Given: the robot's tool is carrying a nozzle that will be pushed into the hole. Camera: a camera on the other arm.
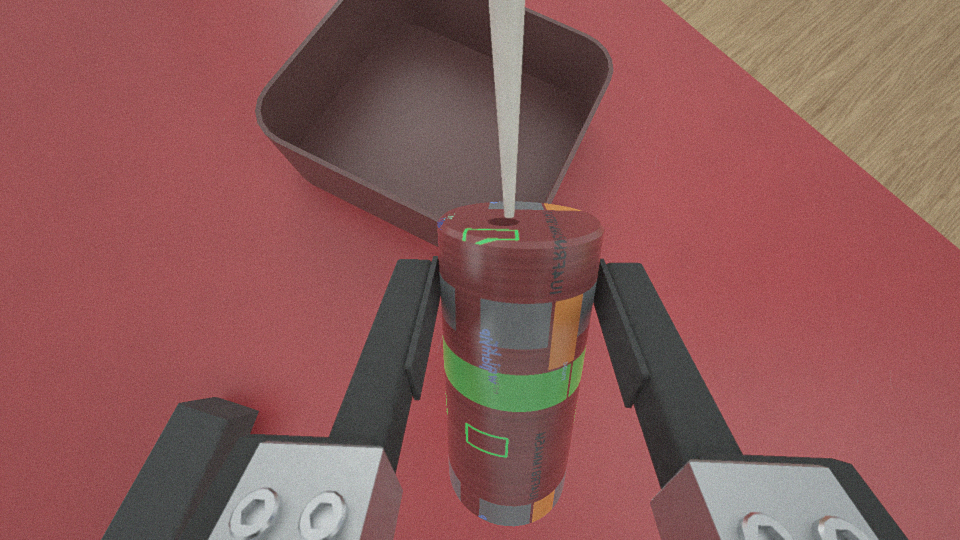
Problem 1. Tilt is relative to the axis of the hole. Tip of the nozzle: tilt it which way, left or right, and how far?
2.9° to the left
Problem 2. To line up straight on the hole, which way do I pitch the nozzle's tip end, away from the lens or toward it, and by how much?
Toward the lens, 5.7°
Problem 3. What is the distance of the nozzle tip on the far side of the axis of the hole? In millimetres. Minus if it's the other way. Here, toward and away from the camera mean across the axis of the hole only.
-25.8
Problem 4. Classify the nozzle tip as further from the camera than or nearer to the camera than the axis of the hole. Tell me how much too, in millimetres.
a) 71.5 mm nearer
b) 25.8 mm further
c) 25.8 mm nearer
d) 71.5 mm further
c
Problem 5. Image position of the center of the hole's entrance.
(503, 221)
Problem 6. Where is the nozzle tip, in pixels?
(509, 216)
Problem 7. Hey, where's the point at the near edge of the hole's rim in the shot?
(503, 226)
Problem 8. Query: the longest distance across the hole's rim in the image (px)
32 px
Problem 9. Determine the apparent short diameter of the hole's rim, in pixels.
8 px
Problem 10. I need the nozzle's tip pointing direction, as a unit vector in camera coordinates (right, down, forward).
[0.05, 0.88, 0.48]
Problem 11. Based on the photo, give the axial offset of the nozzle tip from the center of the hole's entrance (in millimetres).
7.7 mm
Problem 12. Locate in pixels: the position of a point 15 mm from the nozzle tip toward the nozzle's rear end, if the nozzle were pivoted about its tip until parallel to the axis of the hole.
(514, 101)
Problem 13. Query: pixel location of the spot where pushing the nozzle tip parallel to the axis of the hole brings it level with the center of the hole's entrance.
(507, 264)
